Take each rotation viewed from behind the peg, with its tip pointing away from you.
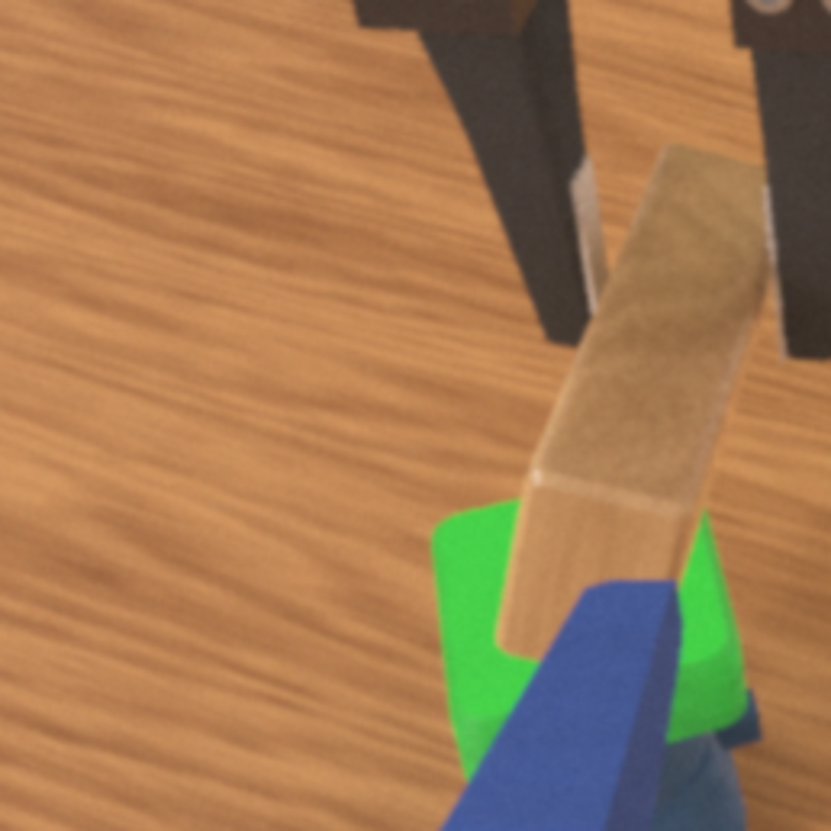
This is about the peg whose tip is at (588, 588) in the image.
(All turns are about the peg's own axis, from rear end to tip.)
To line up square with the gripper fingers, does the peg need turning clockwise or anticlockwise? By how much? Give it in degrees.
15° clockwise
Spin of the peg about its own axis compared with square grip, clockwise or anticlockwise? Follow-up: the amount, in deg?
15° anticlockwise
